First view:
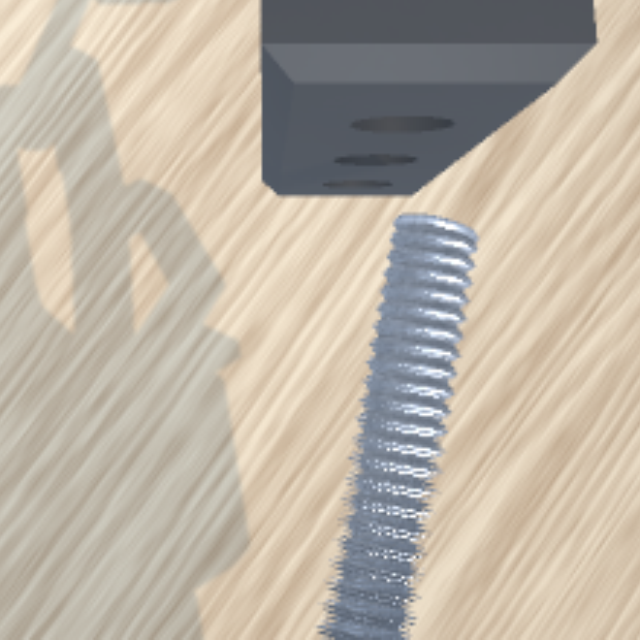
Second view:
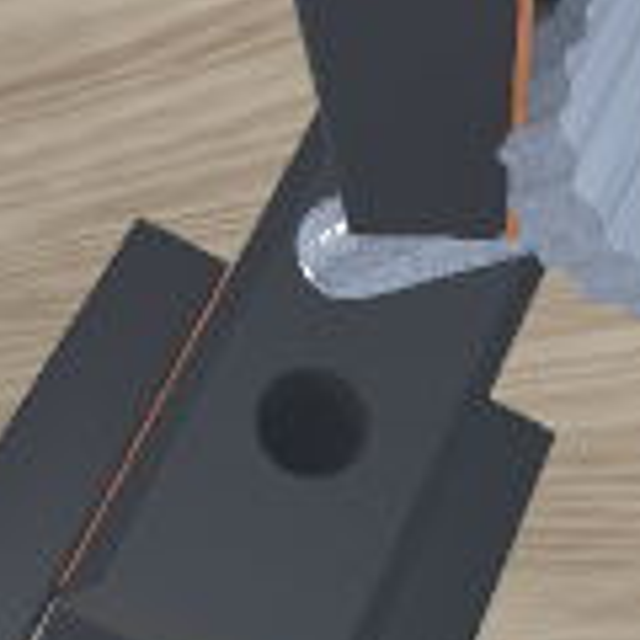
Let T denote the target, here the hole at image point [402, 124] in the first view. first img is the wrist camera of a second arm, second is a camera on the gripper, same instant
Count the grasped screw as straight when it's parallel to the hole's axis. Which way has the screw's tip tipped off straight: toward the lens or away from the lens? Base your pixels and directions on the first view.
Away from the lens, by 11°.
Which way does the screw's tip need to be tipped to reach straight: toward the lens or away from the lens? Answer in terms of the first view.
Toward the lens, by 11°.
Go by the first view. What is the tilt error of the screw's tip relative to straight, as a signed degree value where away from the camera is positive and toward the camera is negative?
+11°
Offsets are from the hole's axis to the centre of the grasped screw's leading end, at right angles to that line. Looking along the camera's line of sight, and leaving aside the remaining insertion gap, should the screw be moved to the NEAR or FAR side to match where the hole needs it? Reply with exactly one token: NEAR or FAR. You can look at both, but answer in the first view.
NEAR
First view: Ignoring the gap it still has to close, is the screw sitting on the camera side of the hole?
No
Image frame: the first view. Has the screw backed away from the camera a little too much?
Yes
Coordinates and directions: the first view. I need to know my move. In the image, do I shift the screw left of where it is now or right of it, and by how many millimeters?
Left of it, 2.6 mm
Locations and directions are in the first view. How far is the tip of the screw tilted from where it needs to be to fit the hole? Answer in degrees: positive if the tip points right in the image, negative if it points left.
+12°
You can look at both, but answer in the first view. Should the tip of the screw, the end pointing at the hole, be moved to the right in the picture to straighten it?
No
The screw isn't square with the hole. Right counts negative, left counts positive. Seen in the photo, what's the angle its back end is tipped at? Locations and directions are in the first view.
12°
